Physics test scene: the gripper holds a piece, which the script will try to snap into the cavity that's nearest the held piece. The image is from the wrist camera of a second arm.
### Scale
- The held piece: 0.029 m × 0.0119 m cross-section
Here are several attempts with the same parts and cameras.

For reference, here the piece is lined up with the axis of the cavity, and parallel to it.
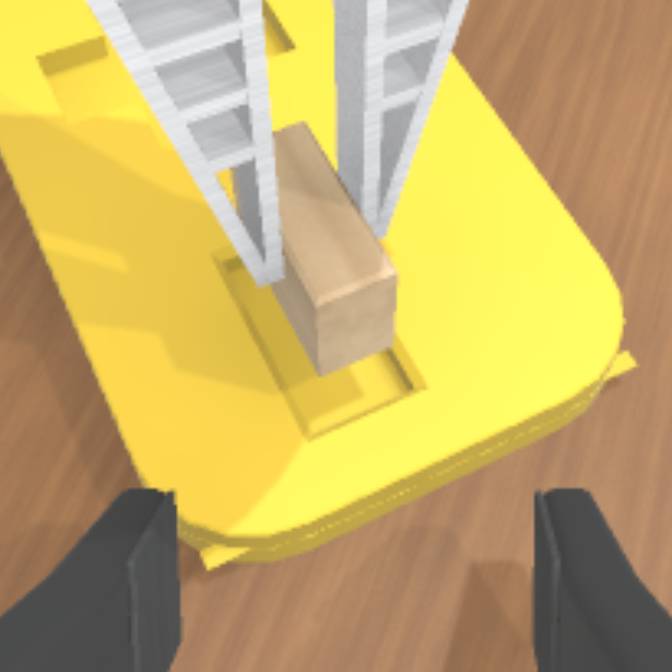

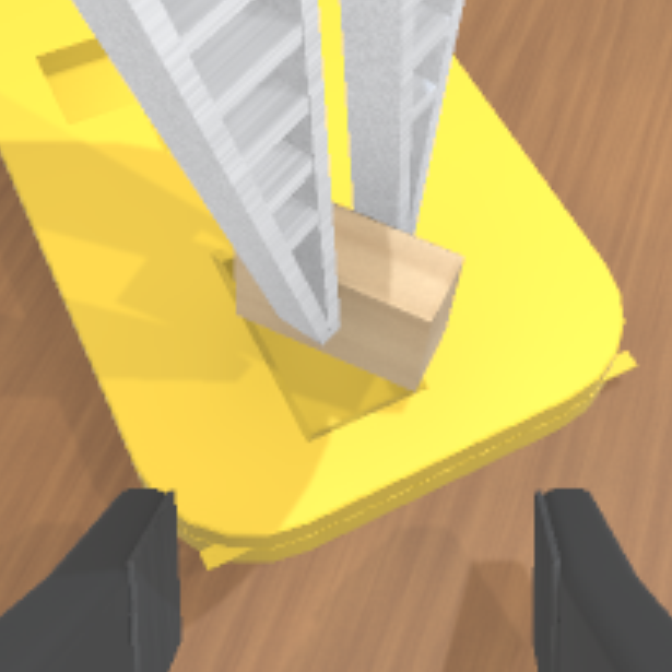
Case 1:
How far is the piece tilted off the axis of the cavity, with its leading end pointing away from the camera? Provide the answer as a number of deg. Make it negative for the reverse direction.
-1
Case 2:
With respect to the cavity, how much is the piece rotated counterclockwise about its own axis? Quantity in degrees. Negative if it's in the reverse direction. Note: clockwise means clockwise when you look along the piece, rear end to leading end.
39
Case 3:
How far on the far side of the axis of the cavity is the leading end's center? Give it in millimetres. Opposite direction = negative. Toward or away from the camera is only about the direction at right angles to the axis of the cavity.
-5
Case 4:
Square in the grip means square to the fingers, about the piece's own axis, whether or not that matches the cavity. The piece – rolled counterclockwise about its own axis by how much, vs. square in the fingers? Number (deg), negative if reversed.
12
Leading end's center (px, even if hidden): (341, 324)
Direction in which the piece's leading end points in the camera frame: [-0.13, 0.56, 0.82]

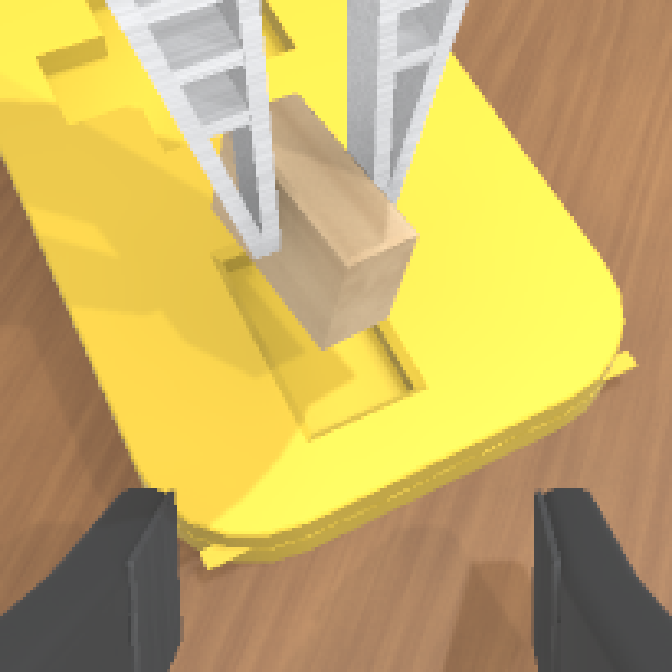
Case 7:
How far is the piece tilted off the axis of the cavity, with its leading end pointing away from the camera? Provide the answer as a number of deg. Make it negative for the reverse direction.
-4
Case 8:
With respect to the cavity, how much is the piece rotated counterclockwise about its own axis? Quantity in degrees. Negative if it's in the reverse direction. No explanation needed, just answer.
9
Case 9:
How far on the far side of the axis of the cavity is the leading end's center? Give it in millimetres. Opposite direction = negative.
2
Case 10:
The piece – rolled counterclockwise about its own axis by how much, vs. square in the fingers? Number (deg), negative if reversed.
9
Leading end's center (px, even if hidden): (297, 265)
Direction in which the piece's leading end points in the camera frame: [-0.25, 0.60, 0.76]

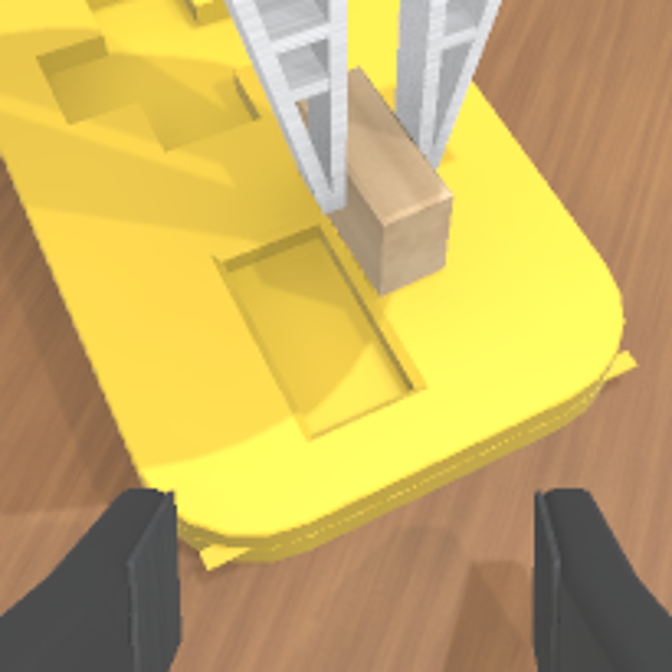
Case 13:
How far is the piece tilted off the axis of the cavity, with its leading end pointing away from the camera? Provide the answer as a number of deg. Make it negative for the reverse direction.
0
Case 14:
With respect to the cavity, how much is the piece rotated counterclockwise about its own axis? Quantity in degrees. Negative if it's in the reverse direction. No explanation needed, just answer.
2
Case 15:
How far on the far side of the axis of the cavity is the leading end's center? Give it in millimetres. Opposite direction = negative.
19
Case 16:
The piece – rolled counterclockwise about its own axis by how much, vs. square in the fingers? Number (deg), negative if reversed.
2
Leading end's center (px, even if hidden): (369, 220)
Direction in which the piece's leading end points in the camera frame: [-0.06, 0.55, 0.84]

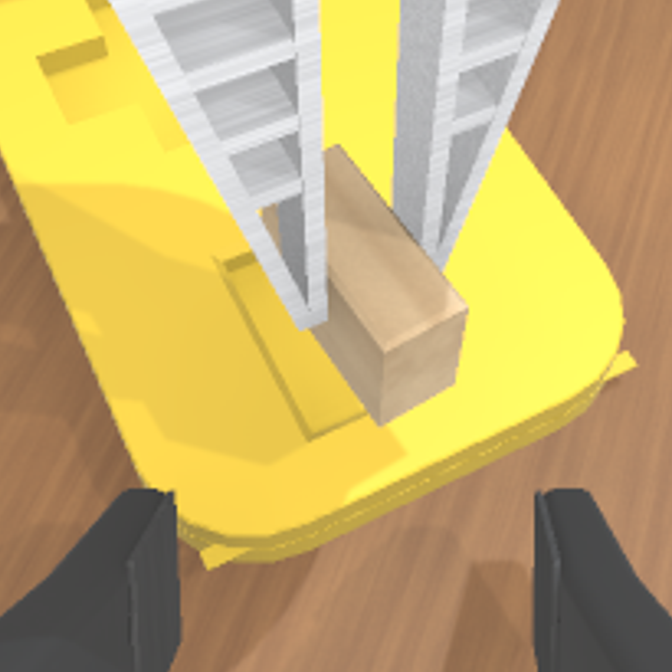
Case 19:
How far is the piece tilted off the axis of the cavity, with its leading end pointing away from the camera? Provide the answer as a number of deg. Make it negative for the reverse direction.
0
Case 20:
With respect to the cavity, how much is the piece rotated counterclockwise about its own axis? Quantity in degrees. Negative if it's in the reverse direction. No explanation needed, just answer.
6
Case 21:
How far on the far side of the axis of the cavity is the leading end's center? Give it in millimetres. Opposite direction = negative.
-14
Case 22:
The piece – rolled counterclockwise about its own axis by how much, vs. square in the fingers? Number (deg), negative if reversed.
6
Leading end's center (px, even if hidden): (357, 327)
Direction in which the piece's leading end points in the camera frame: [-0.08, 0.55, 0.83]

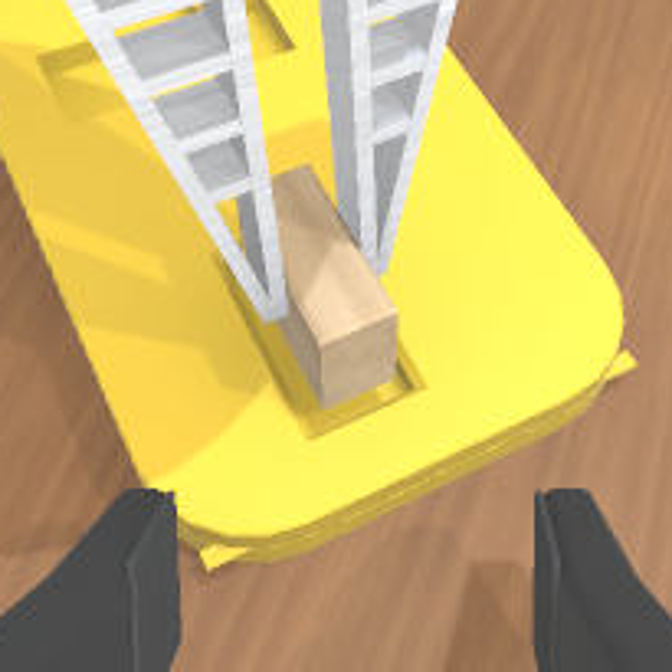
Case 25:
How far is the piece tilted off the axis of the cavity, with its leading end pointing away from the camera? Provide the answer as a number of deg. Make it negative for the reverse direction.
0
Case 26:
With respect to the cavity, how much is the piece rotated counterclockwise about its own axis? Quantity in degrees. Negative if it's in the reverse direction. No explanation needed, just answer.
0
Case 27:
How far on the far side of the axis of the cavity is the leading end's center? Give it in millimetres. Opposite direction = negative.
-1
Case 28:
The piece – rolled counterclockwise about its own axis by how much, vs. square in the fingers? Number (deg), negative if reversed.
0
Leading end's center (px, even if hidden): (318, 322)
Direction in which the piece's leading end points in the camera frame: [-0.06, 0.55, 0.84]

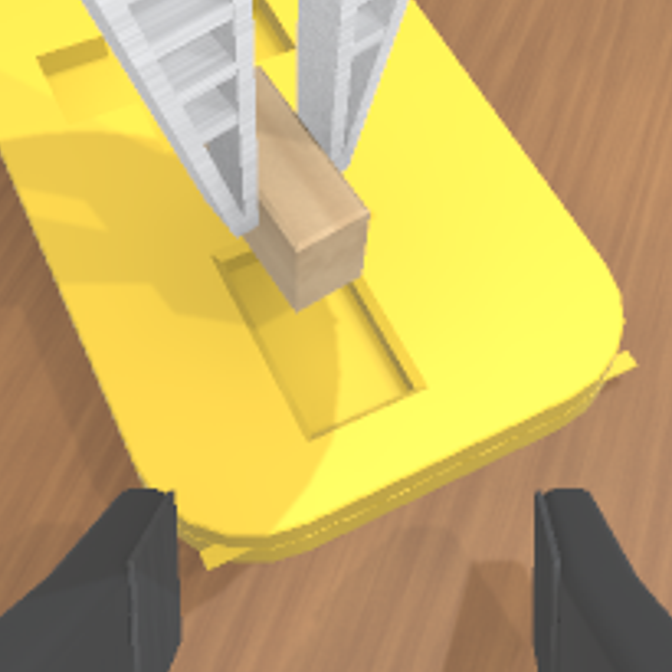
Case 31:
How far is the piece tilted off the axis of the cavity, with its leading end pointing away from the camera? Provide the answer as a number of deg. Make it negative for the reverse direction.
6
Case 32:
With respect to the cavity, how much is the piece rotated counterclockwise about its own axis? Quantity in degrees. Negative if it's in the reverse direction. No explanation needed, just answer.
7
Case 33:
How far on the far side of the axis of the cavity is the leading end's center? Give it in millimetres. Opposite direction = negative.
12
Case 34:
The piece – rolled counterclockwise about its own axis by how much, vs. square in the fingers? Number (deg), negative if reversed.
-5
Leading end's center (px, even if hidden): (278, 225)
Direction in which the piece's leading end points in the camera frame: [-0.12, 0.45, 0.88]

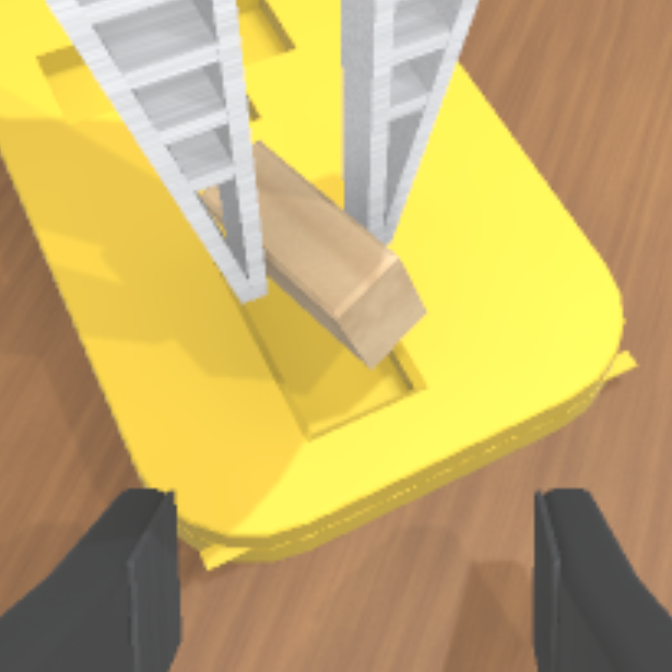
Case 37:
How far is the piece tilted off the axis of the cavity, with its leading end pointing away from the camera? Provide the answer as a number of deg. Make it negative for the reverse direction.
8
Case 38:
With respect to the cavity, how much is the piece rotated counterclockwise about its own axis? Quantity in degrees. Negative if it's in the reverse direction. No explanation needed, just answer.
17
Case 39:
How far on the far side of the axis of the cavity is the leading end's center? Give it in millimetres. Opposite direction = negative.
1
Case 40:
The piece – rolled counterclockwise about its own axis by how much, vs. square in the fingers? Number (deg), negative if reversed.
17
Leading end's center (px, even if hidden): (335, 285)
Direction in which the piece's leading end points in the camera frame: [0.18, 0.41, 0.90]
